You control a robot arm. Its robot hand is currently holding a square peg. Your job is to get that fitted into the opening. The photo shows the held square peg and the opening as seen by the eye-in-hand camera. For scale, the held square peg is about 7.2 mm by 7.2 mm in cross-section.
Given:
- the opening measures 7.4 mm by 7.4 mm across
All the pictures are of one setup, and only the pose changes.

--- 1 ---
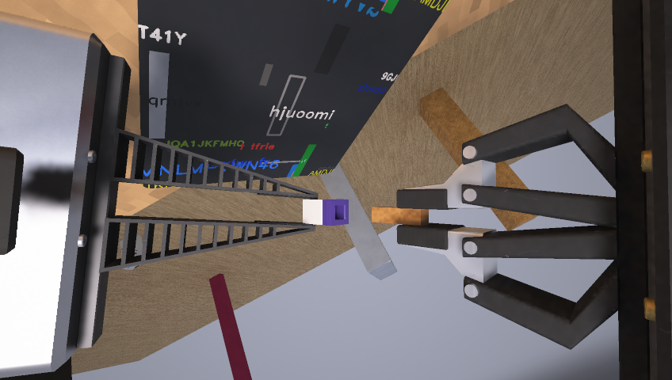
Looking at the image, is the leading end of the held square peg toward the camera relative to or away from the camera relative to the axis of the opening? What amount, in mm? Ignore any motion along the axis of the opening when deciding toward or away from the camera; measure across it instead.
0.0 mm

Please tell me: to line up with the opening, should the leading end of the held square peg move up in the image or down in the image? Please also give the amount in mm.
0.0 mm

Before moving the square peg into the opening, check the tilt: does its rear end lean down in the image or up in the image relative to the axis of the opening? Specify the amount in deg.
0.0°

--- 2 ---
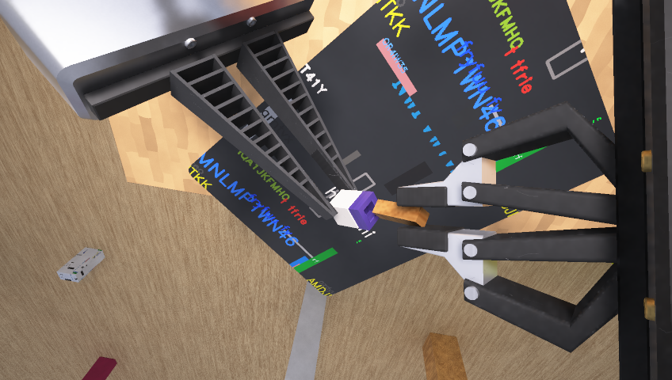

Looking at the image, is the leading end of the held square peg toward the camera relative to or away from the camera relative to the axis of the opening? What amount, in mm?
2.2 mm away

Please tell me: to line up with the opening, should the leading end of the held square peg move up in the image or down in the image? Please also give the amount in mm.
1.5 mm down

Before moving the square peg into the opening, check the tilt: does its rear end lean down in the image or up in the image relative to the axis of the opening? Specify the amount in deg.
3.8° down

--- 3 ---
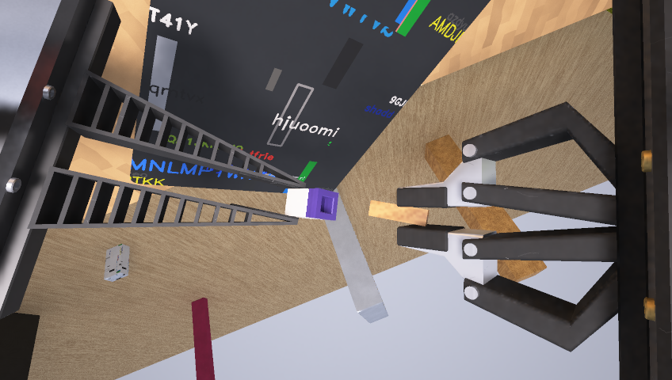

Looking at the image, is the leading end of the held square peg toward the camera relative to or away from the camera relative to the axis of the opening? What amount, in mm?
12.9 mm away

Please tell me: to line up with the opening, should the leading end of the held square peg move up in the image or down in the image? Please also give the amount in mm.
0.8 mm up

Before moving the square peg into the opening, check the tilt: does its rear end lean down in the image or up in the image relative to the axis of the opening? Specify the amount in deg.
8.3° down

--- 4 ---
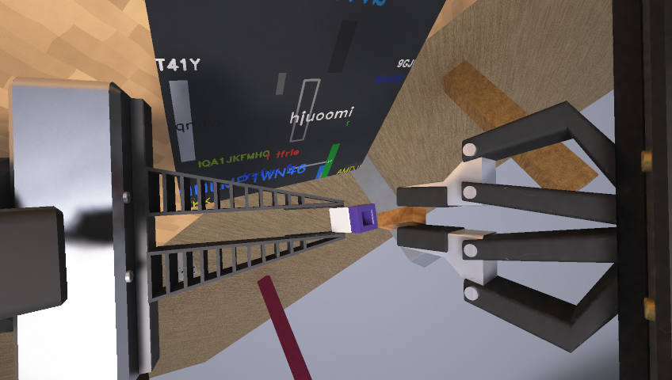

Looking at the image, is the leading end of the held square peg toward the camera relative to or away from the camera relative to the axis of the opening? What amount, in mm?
0.9 mm toward

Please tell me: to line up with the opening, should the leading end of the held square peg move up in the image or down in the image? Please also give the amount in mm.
2.0 mm up

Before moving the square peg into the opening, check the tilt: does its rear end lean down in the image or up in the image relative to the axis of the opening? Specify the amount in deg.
6.8° up

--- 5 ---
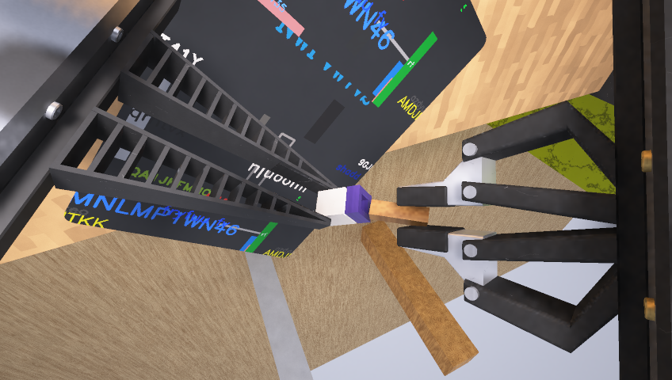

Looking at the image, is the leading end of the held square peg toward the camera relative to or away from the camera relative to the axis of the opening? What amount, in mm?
2.0 mm toward

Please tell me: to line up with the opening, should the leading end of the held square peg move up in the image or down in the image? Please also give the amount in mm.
2.9 mm up

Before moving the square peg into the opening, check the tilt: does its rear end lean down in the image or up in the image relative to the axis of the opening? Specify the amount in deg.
15.2° down

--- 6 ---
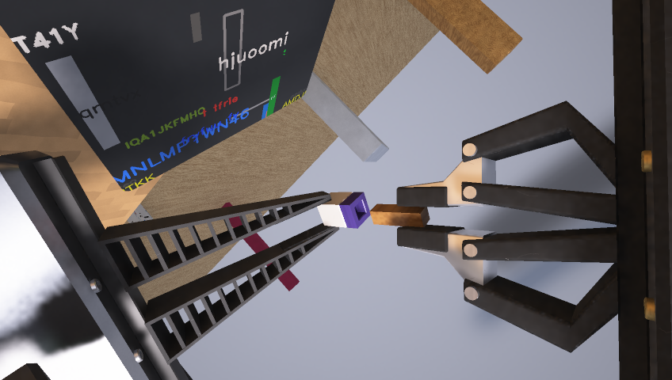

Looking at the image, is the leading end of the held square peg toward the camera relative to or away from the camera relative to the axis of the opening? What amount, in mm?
2.5 mm toward

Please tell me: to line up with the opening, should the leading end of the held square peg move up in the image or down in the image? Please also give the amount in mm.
1.6 mm up

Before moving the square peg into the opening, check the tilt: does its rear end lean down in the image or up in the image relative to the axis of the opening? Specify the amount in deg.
0.1° up

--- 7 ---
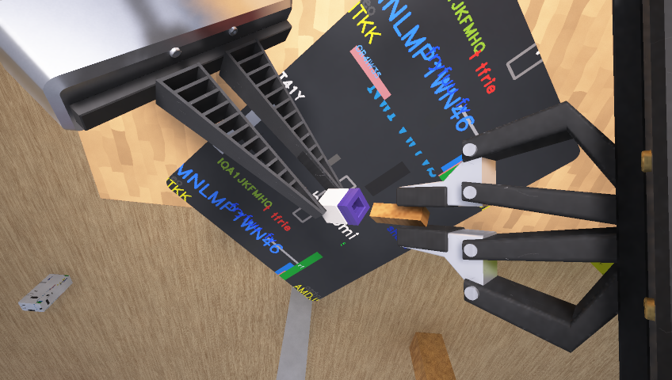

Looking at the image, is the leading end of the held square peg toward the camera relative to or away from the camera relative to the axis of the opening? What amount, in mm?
2.7 mm toward

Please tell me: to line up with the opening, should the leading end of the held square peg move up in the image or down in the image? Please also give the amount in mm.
2.7 mm up

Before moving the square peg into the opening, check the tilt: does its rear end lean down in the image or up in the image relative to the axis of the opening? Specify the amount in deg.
1.4° down

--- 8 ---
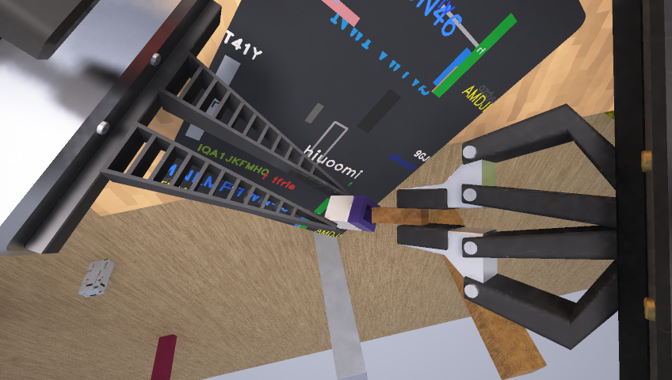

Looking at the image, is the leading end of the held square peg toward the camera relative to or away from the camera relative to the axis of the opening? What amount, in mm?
2.2 mm away

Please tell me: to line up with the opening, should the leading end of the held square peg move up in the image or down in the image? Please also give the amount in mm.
0.2 mm up

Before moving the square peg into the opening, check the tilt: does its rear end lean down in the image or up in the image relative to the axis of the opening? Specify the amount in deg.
1.0° up
